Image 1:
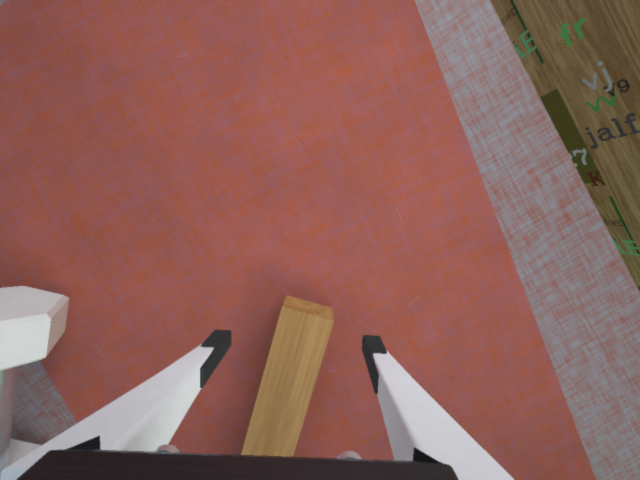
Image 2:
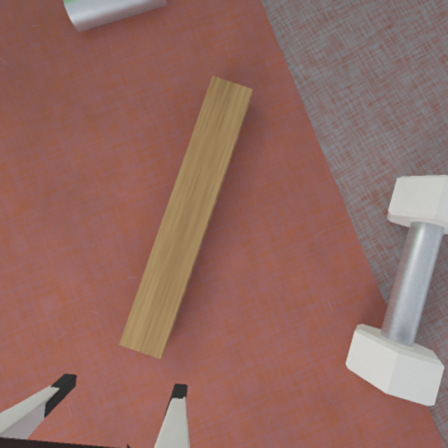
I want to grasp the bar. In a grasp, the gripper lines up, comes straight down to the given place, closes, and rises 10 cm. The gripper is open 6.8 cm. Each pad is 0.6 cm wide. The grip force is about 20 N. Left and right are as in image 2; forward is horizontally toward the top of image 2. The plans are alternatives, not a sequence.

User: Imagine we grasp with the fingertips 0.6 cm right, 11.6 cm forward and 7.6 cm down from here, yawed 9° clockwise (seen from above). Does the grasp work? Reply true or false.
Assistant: false

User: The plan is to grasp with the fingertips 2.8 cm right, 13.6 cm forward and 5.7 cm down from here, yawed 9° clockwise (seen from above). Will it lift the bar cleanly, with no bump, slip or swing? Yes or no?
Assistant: Yes

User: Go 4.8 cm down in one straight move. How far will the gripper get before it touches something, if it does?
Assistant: All the way

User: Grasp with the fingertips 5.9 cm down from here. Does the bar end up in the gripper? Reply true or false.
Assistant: false
